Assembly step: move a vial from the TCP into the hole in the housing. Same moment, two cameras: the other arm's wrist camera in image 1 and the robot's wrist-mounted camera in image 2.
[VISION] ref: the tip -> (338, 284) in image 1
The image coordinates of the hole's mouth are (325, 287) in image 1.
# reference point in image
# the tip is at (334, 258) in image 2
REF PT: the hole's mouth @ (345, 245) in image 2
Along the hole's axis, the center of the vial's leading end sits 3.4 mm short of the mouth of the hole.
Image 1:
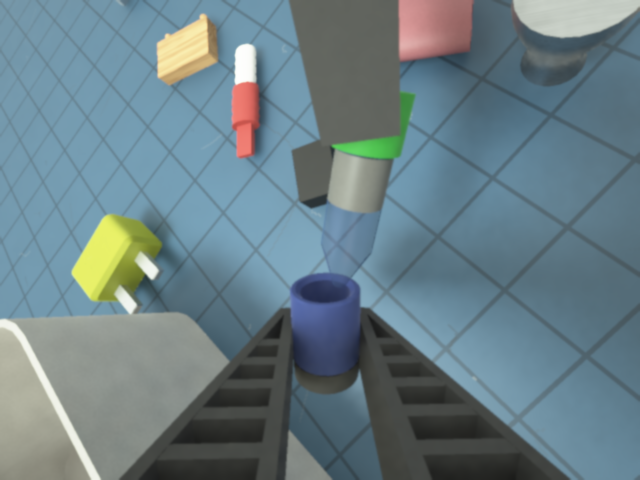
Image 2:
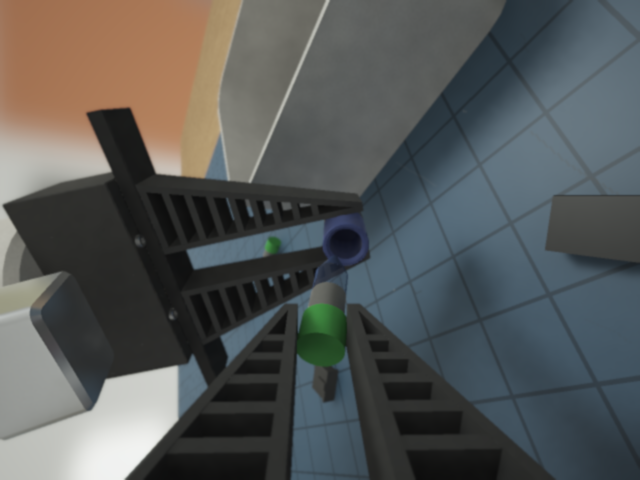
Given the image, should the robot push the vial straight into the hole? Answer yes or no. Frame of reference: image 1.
No. Swing the vial's rear end 9 degrees left and 7 degrees away from the camera, pivoting on its tip. Move the vial 3.3 mm left and 4.7 mm away from the camera. Then slide it straight in.
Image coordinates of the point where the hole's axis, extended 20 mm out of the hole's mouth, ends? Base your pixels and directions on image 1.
(323, 209)
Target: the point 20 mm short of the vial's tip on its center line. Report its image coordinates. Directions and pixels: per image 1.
(354, 203)
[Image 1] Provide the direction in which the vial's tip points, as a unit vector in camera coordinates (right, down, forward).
[-0.13, 0.89, 0.45]
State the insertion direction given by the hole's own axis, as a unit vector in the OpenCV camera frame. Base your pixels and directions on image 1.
[0.02, 0.94, 0.34]
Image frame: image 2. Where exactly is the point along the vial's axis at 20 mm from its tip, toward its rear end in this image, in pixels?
(328, 294)
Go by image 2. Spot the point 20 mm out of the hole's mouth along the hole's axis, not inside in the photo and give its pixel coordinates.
(348, 270)
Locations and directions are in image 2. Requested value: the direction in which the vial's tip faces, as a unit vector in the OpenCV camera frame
[0.13, -0.53, 0.84]
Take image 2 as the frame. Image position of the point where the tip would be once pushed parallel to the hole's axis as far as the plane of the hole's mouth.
(334, 254)
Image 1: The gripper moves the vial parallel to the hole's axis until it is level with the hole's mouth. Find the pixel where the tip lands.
(339, 296)
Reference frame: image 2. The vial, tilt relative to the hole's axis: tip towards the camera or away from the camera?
towards
